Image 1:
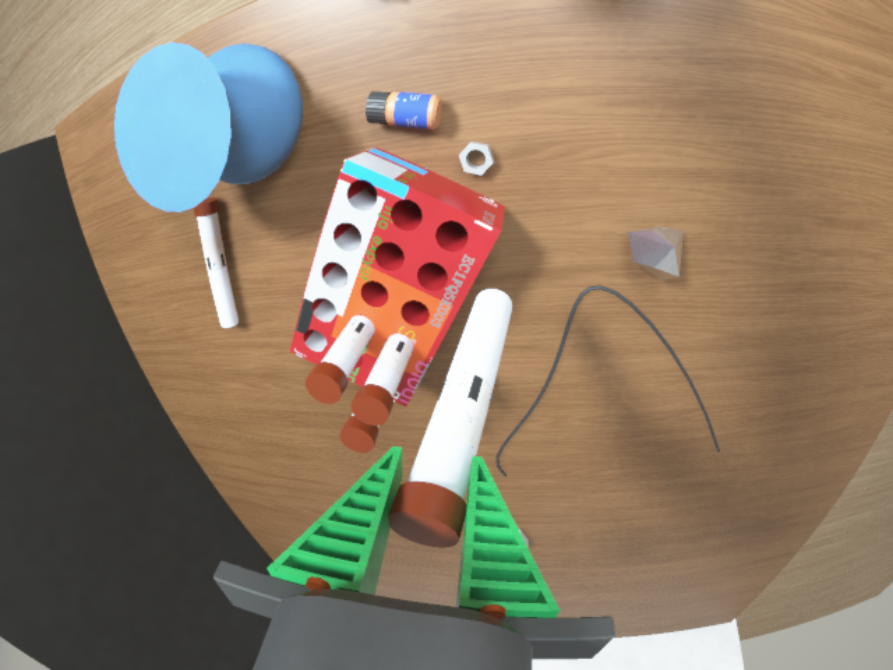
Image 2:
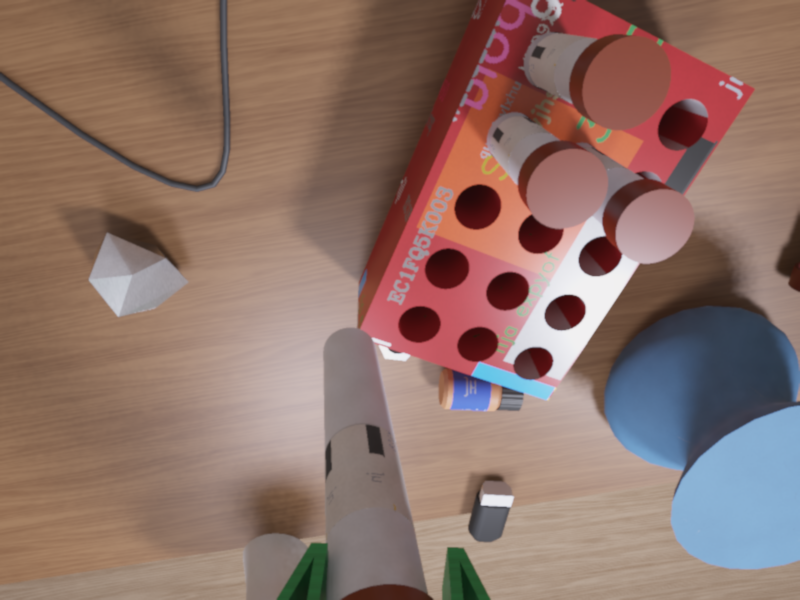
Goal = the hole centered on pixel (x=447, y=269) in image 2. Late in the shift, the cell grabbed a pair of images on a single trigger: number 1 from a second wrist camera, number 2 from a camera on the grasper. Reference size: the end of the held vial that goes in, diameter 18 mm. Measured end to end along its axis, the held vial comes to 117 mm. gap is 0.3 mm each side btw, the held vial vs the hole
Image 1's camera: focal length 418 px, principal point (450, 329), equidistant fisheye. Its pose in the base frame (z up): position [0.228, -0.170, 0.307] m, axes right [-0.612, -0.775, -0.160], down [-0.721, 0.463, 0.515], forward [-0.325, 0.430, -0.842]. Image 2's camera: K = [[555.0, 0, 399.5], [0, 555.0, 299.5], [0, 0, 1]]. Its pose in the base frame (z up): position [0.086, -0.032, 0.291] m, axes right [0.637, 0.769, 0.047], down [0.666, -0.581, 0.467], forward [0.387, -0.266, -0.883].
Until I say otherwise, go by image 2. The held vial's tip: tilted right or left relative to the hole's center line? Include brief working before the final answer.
Tip at (349, 350)
50 mm back along its center line: (359, 435)
If it were straight, that would be at (343, 453)
The difference has a component of 18.6 px right
At about 3.81 px/mm, that's 18.6 / 3.81 = 4.9 mm
Its back end leans asin(4.9 / 50) = 6° that way, so its tip points left
Answer: Left
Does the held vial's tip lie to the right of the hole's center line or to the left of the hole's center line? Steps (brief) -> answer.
Tip at (349, 350), hole at (447, 269)
Gap along the axis ≈ 44.4 mm
Pushed straight in, it lands at (353, 291)
Its miss has a component of 96.0 px left
Scale that way ≈ 2.43 px/mm
Offset = 96.0 / 2.43 = 39.5 mm
Answer: Left
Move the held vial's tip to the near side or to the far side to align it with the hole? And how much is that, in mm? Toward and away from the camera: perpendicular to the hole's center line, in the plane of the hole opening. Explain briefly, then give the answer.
Image 2: tip at (349, 350), hole at (447, 269)
Image 1: tip at (494, 304), hole at (432, 276)
Let g be the gap along the axis, d the offset away from image 2's camera, and s the offset to the right in image 2
s ≈ -39.5 mm
In image 2 it looks 17.2 mm out along the axis: 0.44 g + 0.88 d + 0.18 s = 17.2
In image 1 it looks -1.3 mm out along the axis: 0.45 g - 0.78 d + 0.43 s = -1.3
Solving: g = 44.3 mm, d = 5.5 mm
Answer: 5.5 mm to the near side
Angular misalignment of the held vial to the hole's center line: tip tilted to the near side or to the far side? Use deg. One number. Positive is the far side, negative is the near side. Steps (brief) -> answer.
Tip at (349, 350)
50 mm back along its center line: (359, 435)
If it were straight, that would be at (343, 453)
The difference has a component of 14.9 px to the near side
At about 2.92 px/mm, that's 14.9 / 2.92 = 5.1 mm
Its back end leans asin(5.1 / 50) = 6° that way, so its tip points to the far side
Answer: 6
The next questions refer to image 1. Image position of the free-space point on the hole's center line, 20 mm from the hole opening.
(425, 291)
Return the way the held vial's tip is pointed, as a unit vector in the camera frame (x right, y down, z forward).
[0.25, -0.60, 0.76]
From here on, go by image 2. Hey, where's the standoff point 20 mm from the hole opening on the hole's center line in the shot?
(453, 291)
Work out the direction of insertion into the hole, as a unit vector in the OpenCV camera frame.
[-0.05, -0.47, 0.88]
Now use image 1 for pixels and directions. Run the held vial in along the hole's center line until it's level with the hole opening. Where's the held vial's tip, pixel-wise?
(499, 268)
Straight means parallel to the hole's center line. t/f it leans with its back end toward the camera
false
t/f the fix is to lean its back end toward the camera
true
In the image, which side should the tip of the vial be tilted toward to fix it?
Left
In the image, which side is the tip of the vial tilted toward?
Right
